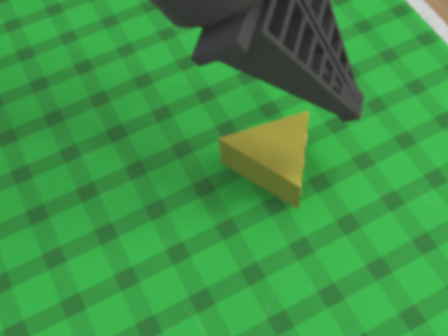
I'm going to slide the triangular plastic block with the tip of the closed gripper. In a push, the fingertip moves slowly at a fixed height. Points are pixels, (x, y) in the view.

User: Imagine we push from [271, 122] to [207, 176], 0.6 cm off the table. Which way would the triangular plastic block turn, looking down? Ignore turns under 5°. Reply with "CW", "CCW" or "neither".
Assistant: CCW
